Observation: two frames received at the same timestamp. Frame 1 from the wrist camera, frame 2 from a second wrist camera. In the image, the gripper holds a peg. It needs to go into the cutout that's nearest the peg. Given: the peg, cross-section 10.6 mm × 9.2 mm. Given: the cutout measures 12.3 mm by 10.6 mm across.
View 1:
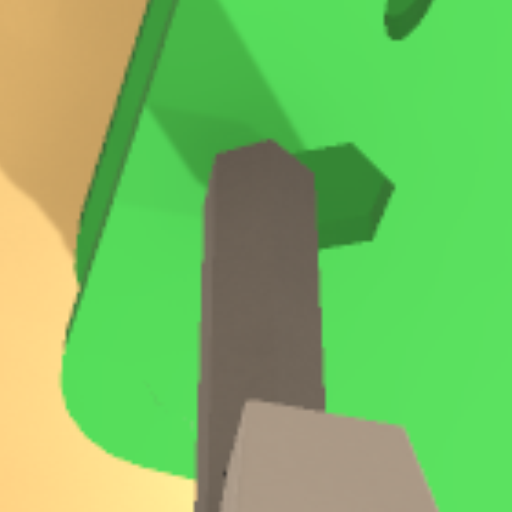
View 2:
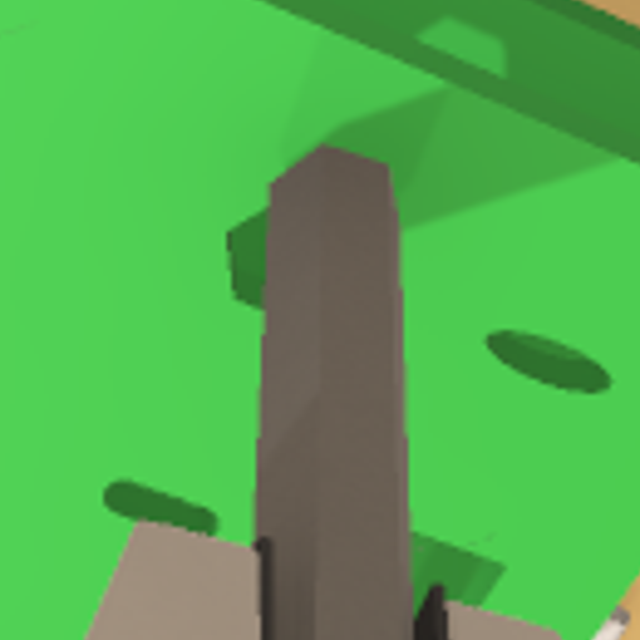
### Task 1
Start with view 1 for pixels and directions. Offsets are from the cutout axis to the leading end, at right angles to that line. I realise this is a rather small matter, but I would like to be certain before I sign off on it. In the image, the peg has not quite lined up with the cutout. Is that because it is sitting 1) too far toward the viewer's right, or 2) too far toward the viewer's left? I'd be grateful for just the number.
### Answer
2

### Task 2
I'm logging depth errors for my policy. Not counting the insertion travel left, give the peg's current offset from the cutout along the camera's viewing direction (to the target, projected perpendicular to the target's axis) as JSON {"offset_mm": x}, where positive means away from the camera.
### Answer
{"offset_mm": -2.4}

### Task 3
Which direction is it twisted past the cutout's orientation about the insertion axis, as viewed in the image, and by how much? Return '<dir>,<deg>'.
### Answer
counterclockwise,6

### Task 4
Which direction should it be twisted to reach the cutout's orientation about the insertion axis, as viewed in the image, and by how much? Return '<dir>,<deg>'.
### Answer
clockwise,6
